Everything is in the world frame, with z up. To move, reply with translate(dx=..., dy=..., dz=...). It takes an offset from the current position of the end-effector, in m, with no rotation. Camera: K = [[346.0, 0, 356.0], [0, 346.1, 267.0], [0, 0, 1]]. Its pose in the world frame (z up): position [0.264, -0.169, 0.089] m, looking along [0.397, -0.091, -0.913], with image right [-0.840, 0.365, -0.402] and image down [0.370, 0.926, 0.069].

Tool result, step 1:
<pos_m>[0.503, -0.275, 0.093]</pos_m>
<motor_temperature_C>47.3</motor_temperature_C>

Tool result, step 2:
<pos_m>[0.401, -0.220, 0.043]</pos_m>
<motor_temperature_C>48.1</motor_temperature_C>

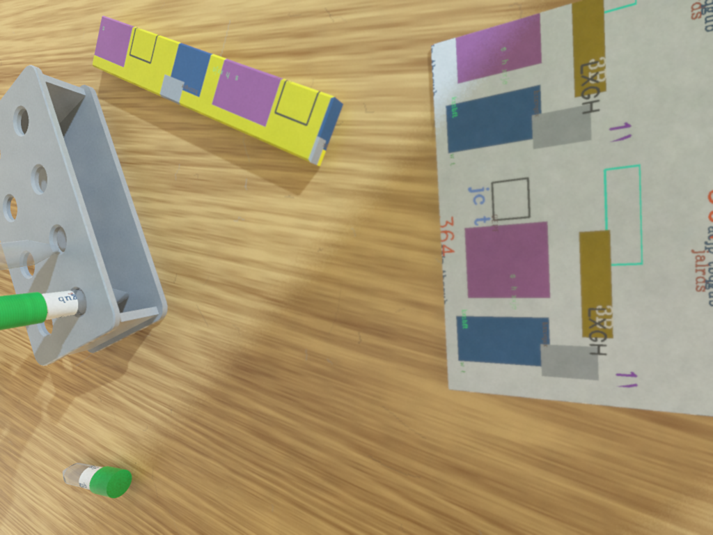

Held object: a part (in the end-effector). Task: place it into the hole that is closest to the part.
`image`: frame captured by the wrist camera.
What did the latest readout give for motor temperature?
48.1 C
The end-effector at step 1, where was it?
[0.503, -0.275, 0.093]
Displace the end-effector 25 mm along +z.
translate(dx=0.000, dy=0.000, dz=0.025)
